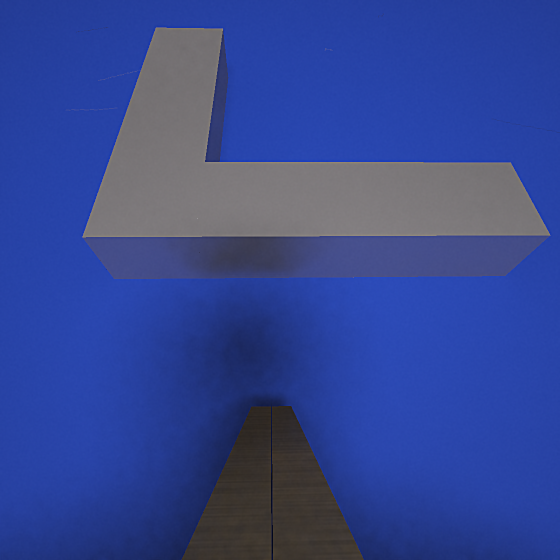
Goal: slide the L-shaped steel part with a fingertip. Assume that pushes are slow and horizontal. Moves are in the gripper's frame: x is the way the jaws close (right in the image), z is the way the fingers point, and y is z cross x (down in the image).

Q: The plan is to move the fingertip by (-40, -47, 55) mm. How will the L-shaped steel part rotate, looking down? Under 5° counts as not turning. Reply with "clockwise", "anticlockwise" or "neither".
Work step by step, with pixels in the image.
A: The push goes from (271, 413) to (154, 192).
In the image, it goes mostly up.
The center of mass is at (252, 169). Projected to the push's height, it's at (252, 180).
The push's line passes left of the center of mass.
Pushing up, left of the center of mass, turns it clockwise.
Answer: clockwise

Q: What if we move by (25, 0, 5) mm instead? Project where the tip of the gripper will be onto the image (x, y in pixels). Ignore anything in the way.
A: (371, 398)

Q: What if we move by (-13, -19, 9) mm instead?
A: (216, 325)
